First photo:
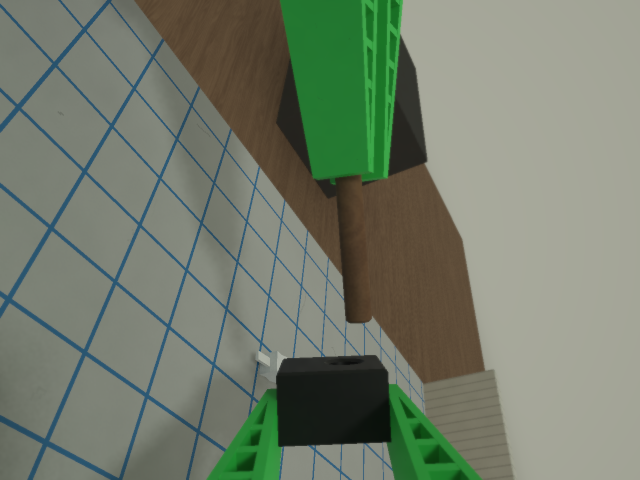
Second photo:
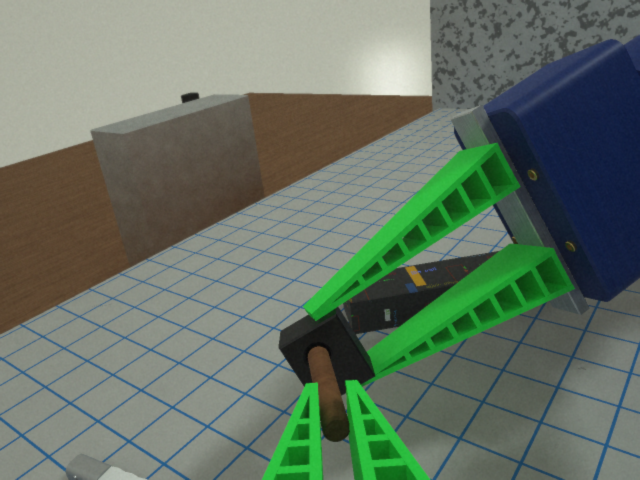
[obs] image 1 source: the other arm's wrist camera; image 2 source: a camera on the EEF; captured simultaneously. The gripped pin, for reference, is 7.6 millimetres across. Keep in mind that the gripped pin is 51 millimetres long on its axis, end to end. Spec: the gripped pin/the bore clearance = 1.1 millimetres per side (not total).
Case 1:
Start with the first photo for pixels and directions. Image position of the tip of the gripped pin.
(358, 321)

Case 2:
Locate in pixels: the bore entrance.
(344, 361)

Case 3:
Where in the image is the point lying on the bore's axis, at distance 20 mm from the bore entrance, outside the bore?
(341, 292)

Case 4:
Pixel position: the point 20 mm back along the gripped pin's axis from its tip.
(353, 252)

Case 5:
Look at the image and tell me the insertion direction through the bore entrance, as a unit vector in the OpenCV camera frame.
[0.04, 1.00, -0.06]

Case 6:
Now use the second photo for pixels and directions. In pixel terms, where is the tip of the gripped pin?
(318, 355)

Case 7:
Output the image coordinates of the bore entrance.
(318, 356)

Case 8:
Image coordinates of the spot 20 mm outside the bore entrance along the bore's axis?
(319, 379)

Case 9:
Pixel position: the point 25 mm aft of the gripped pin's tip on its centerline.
(325, 387)

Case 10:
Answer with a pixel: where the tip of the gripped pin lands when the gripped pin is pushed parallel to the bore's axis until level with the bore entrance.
(317, 343)

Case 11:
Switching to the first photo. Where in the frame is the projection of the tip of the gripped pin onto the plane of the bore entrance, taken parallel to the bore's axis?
(360, 362)

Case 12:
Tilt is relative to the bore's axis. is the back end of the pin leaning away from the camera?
no

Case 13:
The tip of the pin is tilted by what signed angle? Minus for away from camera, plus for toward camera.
-4°

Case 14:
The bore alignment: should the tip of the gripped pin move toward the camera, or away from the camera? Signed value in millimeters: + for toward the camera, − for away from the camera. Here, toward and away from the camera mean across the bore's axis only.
-2.1

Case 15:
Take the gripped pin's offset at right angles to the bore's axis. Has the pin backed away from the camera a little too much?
No

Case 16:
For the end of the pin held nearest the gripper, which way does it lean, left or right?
left

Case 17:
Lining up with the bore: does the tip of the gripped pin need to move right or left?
Left

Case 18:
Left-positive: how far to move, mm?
4.6 mm

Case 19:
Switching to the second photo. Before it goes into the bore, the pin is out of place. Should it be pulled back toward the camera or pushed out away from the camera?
Pushed out

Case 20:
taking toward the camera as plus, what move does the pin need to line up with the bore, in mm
-5.1 mm
